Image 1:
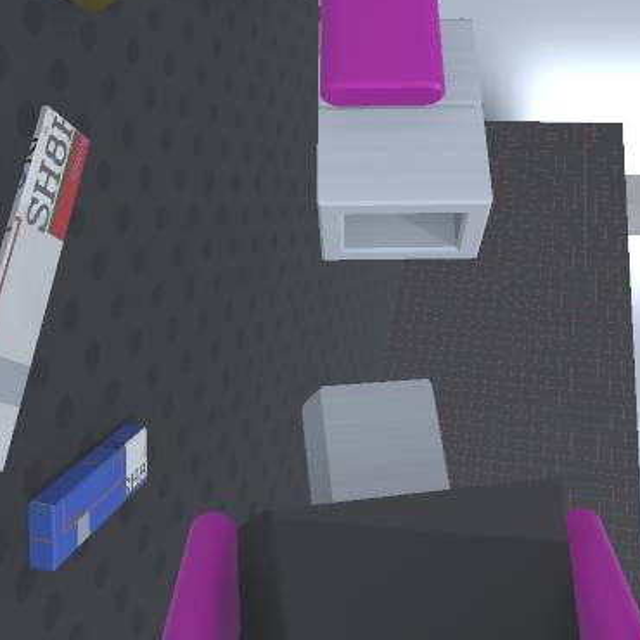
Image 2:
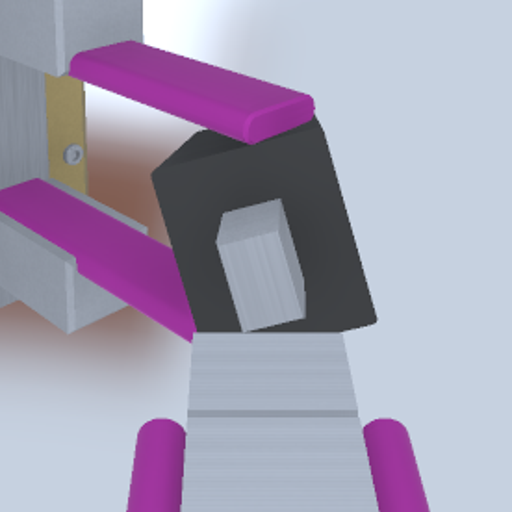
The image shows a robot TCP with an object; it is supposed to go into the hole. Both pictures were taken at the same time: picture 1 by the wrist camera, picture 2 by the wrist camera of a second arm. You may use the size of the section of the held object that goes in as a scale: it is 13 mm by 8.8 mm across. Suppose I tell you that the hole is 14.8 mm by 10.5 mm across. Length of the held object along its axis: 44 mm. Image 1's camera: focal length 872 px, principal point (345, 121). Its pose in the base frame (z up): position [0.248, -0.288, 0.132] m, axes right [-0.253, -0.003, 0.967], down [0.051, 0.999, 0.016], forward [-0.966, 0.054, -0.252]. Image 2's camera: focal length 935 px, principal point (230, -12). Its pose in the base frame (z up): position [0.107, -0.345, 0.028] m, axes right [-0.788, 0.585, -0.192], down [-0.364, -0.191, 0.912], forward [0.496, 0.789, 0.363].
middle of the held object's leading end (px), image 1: (364, 391)
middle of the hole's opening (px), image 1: (402, 233)
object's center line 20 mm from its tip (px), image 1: (391, 586)
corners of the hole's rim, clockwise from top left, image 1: (343, 215), (464, 214), (456, 250), (344, 251)
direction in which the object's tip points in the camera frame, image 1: [-0.13, -0.87, 0.47]
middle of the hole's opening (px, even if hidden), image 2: (266, 413)
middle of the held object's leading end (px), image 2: (260, 282)
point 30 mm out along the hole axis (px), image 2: (258, 278)
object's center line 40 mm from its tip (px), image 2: (269, 189)
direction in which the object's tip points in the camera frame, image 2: [-0.07, 0.10, -0.99]
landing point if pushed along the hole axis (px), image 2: (266, 373)
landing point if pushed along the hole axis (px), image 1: (361, 233)

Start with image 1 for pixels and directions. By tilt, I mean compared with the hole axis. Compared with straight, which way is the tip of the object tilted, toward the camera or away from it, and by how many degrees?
Toward the camera, 4°

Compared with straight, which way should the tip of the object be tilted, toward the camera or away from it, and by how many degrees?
Away from the camera, 4°

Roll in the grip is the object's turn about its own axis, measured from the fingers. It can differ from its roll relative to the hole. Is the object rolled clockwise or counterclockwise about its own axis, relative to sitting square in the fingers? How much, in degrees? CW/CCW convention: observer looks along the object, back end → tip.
clockwise, 17°

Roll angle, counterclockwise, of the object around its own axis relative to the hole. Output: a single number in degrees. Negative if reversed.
-16

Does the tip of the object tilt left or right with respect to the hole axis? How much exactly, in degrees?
left, 7°

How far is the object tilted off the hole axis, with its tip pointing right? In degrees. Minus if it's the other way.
-7

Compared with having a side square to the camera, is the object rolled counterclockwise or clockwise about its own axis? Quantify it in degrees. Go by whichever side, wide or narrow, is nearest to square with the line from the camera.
clockwise, 19°

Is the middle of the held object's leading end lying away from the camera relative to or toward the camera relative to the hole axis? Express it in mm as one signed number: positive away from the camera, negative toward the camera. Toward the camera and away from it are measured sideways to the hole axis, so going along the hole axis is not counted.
-0.3
